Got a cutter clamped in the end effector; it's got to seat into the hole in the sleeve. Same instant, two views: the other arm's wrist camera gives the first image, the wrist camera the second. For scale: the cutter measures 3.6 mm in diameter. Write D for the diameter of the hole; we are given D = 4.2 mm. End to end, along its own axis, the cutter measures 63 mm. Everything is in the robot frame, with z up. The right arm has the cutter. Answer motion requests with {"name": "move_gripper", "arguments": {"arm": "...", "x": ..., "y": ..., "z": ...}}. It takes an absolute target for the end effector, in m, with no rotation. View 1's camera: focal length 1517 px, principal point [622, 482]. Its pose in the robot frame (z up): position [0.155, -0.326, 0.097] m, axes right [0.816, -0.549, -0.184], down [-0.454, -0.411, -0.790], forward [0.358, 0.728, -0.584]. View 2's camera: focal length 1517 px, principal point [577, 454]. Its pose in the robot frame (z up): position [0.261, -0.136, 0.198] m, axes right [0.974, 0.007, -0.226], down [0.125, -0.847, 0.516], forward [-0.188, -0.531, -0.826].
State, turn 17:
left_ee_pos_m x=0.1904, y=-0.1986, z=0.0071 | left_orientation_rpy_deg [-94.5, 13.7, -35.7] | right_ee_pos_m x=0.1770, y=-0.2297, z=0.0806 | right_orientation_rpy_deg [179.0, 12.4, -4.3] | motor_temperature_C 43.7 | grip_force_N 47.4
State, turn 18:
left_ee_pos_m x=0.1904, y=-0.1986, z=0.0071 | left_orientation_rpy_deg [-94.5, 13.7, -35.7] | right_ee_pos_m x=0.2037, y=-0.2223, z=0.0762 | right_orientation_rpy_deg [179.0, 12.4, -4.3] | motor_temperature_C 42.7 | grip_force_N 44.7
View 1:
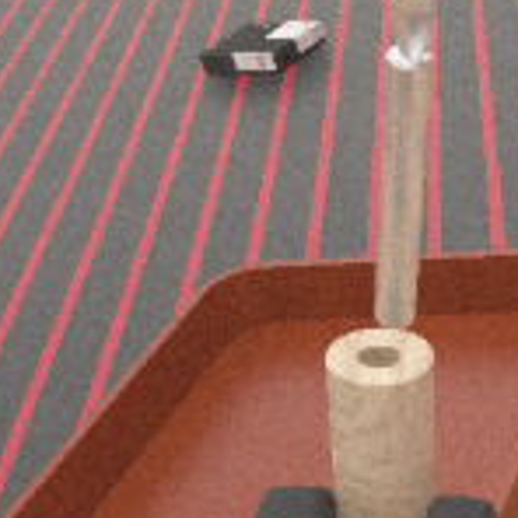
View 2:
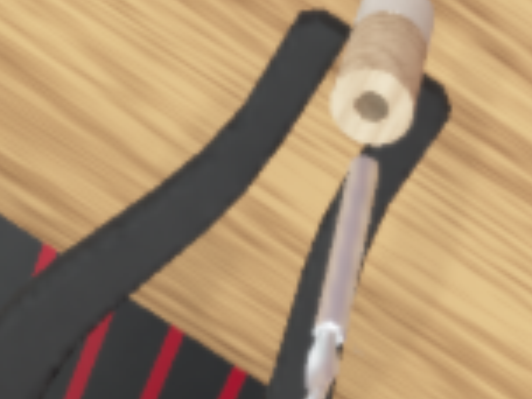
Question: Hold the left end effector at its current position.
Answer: {"name": "move_gripper", "arguments": {"arm": "left", "x": 0.1904, "y": -0.1986, "z": 0.0071}}
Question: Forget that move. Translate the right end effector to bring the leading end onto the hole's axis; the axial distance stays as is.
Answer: {"name": "move_gripper", "arguments": {"arm": "right", "x": 0.2042, "y": -0.2180, "z": 0.0767}}
